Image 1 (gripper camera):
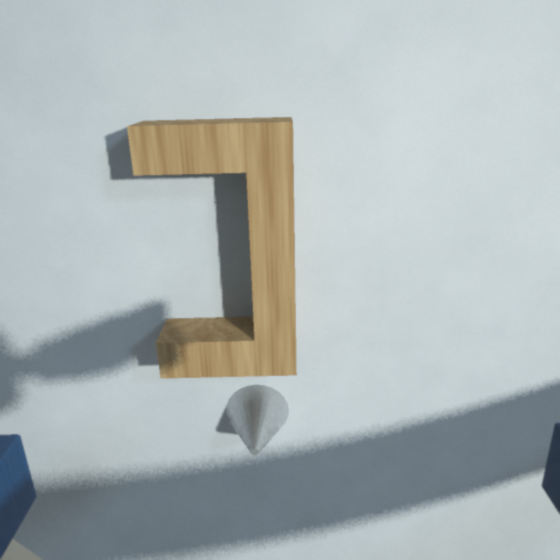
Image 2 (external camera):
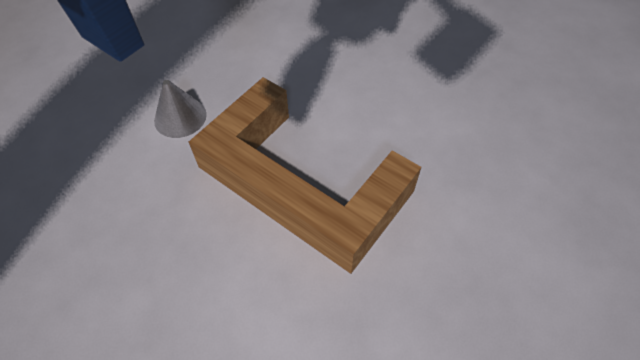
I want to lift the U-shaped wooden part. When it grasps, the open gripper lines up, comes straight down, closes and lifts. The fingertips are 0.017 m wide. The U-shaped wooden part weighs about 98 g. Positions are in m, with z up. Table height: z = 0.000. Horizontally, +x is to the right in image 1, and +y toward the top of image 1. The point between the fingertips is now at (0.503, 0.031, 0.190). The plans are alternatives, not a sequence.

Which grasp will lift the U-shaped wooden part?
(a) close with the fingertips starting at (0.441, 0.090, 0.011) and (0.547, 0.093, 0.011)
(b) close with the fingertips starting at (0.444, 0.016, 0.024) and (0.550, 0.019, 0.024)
(b)
